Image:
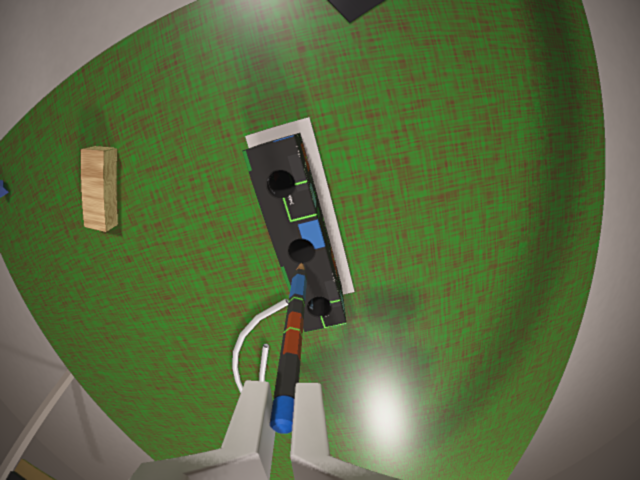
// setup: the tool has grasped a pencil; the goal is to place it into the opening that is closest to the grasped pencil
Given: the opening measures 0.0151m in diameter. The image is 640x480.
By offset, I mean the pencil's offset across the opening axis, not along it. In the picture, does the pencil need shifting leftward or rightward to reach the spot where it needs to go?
It needs shifting leftward.
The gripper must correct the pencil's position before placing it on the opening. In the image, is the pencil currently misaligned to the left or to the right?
To the right
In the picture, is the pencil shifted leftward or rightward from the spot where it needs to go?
It's shifted rightward.
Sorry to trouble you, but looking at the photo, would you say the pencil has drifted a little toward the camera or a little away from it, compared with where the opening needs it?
away
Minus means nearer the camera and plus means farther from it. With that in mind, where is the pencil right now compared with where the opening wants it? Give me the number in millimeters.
+3.7 mm
